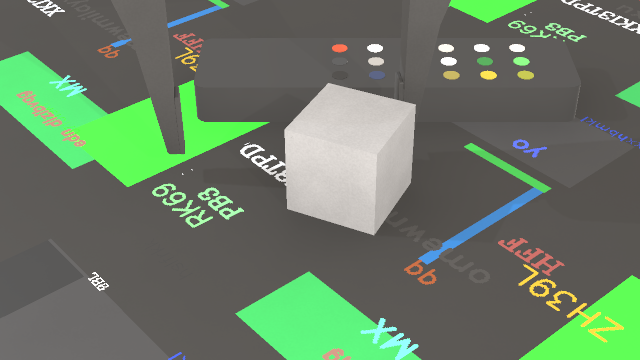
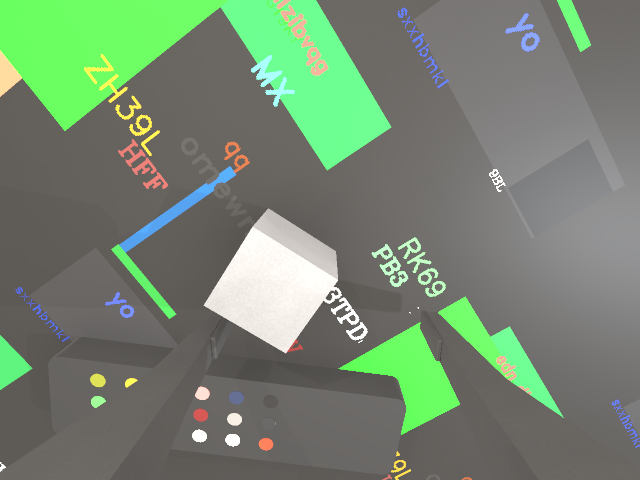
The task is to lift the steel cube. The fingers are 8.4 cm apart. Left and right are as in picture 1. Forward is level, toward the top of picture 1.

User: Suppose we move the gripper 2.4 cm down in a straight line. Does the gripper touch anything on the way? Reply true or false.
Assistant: true
